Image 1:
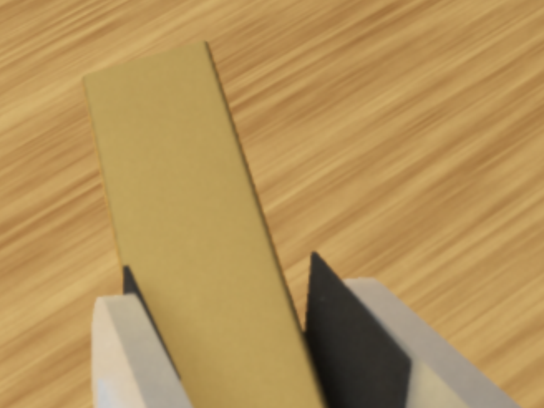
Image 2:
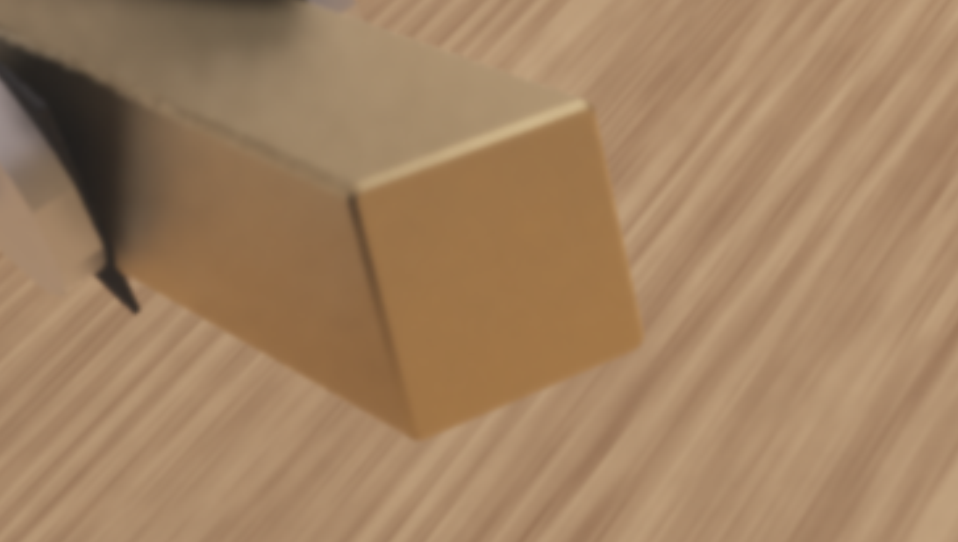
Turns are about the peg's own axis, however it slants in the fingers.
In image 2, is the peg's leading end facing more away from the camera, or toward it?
toward
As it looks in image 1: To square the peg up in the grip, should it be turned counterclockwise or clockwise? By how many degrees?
clockwise, 14°
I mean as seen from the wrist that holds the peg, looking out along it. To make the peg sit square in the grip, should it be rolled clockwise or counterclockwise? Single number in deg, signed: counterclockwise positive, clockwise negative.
-14
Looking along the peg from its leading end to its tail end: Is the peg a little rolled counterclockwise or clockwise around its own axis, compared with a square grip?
clockwise
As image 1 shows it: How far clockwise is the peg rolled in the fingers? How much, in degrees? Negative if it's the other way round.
-14
